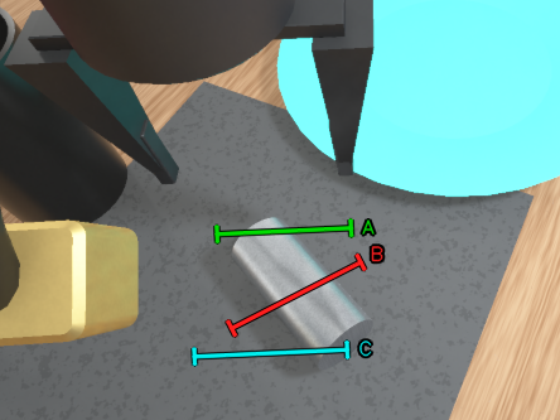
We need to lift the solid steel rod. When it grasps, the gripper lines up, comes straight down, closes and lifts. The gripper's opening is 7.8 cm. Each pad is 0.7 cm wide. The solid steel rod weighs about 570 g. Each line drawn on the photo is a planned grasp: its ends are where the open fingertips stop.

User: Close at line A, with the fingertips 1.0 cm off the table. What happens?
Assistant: It slips out as the fingers close.
